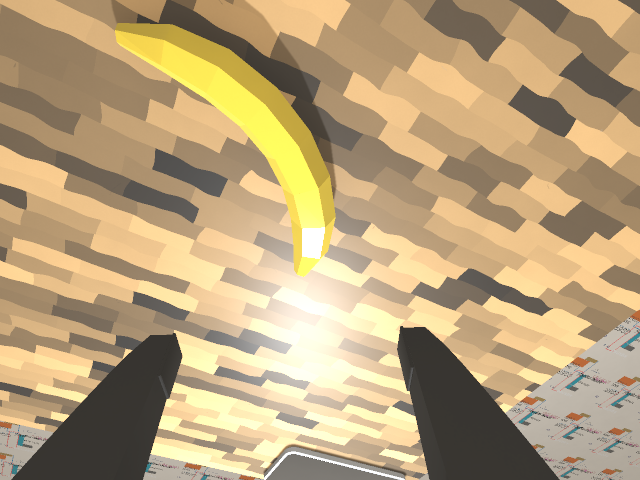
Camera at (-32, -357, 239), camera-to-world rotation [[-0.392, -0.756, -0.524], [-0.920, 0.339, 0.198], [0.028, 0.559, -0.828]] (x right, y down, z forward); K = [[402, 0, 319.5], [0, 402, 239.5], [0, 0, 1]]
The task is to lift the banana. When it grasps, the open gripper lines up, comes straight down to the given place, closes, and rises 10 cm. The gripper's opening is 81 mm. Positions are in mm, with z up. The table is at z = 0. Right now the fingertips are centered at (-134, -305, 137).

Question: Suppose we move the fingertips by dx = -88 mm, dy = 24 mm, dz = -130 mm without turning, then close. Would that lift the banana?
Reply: No.

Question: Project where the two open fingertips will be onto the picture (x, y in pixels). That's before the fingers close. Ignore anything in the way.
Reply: (264, 293) and (370, 290)

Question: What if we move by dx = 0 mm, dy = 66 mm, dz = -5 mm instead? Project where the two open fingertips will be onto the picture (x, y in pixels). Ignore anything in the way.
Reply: (46, 381) and (244, 375)

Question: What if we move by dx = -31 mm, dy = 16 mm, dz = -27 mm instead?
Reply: (202, 350) and (373, 345)

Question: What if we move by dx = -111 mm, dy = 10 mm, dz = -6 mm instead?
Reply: (285, 470) and (437, 465)

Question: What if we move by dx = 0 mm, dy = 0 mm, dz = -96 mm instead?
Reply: (223, 213) and (366, 209)
